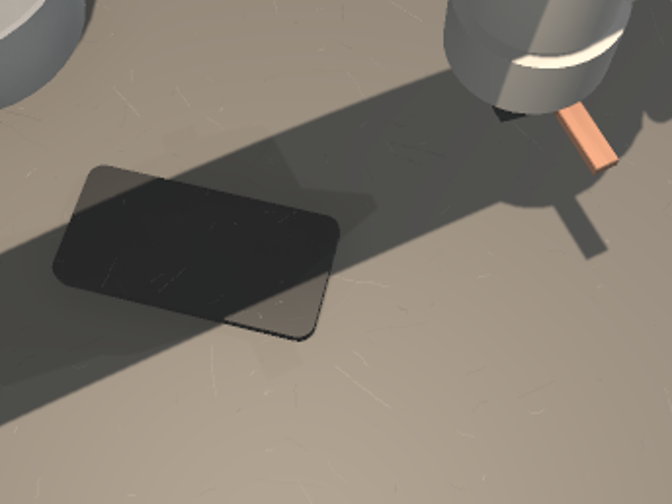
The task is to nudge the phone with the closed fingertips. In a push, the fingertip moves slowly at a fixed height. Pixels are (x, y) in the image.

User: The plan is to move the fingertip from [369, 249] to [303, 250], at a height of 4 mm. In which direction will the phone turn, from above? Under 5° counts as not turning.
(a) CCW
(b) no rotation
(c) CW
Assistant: b
